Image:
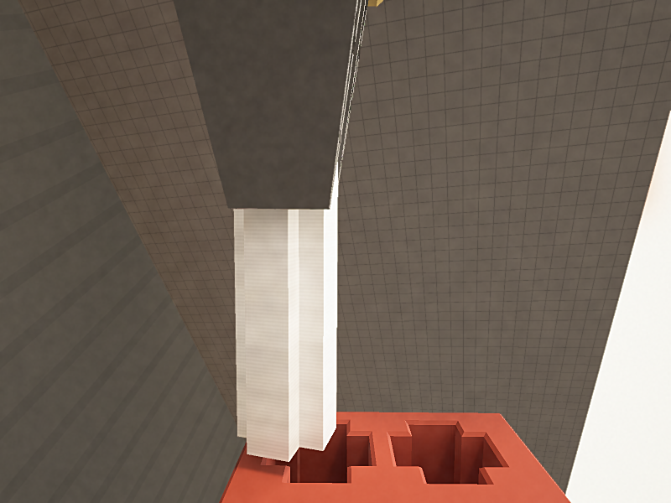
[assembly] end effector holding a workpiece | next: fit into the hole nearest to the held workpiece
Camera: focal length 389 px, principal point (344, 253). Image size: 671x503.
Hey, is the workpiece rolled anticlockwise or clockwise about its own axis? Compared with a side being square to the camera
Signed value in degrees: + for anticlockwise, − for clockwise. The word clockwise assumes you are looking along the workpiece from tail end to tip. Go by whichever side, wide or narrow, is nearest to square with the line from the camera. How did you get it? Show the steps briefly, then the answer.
Across its tip, its midline runs from (248, 425) to (329, 439)
Square to the camera, that would run from (242, 435) to (331, 429)
So it's rolled about 24° clockwise
Answer: -24

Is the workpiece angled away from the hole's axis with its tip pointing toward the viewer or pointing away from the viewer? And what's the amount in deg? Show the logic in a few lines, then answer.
If it were straight, the workpiece would be seen about 61° from end-on
It's seen about 61° from end-on
Its tail end leans 61 - 61 = 0°
Answer: 0 degrees

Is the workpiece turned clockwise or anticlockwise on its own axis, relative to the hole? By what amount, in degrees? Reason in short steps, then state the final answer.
Across its tip, its midline runs from (248, 425) to (329, 439)
Matched to the hole, that would run from (243, 431) to (331, 432)
So it's rolled about 15° clockwise
Answer: 15 degrees clockwise

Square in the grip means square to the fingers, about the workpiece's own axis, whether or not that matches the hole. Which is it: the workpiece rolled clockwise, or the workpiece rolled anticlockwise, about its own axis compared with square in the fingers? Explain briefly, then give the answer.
Across its tip, its midline runs from (248, 425) to (329, 439)
Square in the fingers, that would run from (243, 431) to (331, 432)
So it's rolled about 15° clockwise
Answer: Clockwise

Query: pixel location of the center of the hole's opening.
(320, 446)

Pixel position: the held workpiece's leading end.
(287, 432)

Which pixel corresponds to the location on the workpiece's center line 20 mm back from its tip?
(287, 335)

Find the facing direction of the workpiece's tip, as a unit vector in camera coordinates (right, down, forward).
[-0.01, 1.00, 0.09]

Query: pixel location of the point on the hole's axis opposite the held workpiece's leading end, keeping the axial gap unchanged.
(320, 432)

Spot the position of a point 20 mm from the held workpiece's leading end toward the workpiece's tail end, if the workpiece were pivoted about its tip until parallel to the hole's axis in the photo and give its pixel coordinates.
(287, 335)
